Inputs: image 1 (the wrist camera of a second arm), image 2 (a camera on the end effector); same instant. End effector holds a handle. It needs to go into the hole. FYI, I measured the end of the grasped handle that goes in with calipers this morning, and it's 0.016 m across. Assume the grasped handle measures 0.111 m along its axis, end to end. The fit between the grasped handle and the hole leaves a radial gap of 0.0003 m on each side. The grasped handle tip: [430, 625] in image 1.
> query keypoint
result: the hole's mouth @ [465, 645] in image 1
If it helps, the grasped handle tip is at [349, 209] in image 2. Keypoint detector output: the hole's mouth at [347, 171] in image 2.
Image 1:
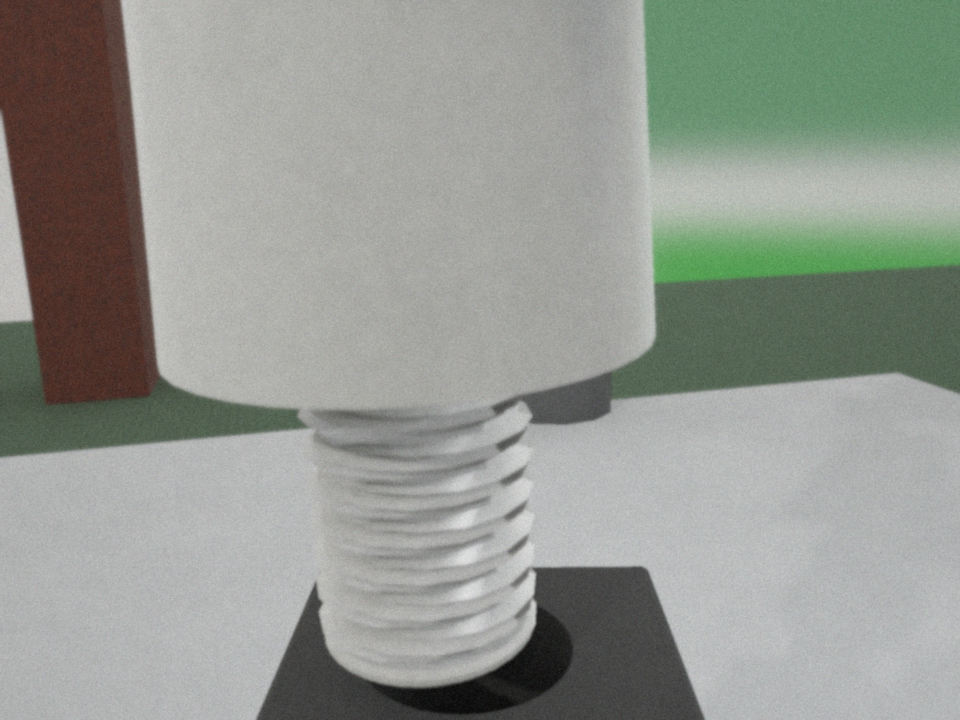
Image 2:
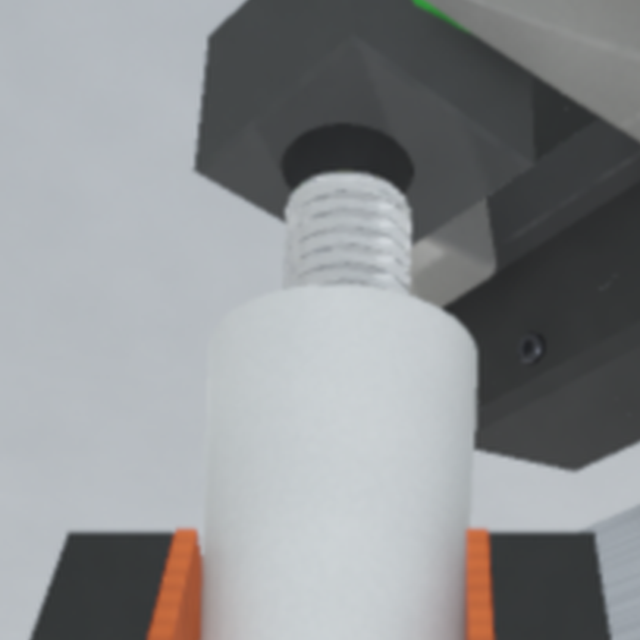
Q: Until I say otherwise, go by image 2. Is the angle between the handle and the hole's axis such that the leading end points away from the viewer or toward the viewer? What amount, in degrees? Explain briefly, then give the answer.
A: If it were straight, the handle would be seen about 51° from end-on
It's seen about 53° from end-on
Its back end leans 53 - 51 = 2° away from the viewer, so its leading end points toward the viewer
Answer: 2 deg toward
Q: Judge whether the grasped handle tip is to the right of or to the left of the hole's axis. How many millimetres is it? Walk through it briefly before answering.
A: Leading end at [349, 209], hole at [347, 171]
Gap along the axis ≈ 3.2 mm
Pushed straight in, it lands at [349, 189]
Its miss has a component of 2.9 px to the right
Scale that way ≈ 7.9 px/mm
Offset = 2.9 / 7.9 = 0.4 mm
Answer: 0.4 mm right
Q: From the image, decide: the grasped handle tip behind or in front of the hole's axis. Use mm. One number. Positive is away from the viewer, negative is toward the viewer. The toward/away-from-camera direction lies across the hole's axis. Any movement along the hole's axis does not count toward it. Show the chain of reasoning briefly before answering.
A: Image 2: leading end at [349, 209], hole at [347, 171]
Image 1: leading end at [430, 625], hole at [465, 645]
Let g be the gap along the axis, d the offset away from image 2's camera, and s the offset to the right in image 2
s ≈ 0.4 mm
In image 2 it looks 4.7 mm out along the axis: 0.75 g + 0.66 d = 4.7
In image 1 it looks 1.5 mm out along the axis: 0.85 g - 0.32 d - 0.43 s = 1.5
Solving: g = 3.3 mm, d = 3.4 mm
Answer: 3.4
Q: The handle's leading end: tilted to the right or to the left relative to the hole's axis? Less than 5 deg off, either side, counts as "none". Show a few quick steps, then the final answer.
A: Leading end at [349, 209]
50 mm back along its center line: [336, 580]
If it were straight, that would be at [335, 573]
The difference has a component of 1.7 px to the right
At about 9.09 px/mm, that's 1.7 / 9.09 = 0.2 mm
Its back end leans asin(0.2 / 50) = 0° that way
Answer: none
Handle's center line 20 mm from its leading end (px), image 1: [413, 364]
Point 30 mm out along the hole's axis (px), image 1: [456, 259]
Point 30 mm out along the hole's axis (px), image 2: [339, 375]
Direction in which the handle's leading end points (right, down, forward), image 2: [0.00, -0.92, 0.40]
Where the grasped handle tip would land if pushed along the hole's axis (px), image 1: [431, 663]
